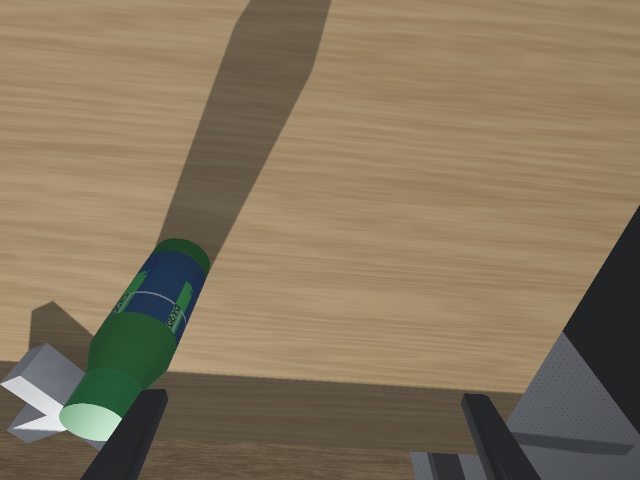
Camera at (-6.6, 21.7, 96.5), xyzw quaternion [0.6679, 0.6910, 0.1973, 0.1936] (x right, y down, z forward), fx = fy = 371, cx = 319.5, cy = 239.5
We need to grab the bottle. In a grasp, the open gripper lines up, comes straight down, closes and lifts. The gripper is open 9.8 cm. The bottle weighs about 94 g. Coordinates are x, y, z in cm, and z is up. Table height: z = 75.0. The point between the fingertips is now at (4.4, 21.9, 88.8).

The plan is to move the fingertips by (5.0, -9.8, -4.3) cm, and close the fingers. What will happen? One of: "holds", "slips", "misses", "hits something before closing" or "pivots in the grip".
holds

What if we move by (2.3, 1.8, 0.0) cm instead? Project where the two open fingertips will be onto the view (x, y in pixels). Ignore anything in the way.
(229, 433) and (496, 437)

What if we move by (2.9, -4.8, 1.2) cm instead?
(31, 472) and (315, 476)

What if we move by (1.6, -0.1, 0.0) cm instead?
(172, 421) and (447, 425)
